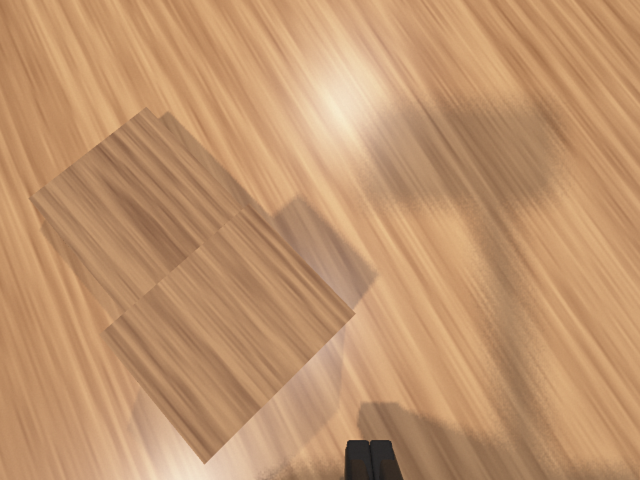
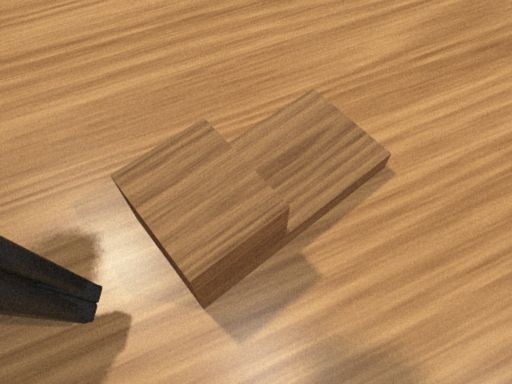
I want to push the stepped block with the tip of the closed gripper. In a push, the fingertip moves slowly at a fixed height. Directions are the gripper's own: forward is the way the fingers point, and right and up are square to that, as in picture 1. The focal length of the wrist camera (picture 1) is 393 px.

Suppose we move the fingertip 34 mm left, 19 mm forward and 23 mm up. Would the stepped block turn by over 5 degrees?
No

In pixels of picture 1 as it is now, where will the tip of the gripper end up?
(266, 352)
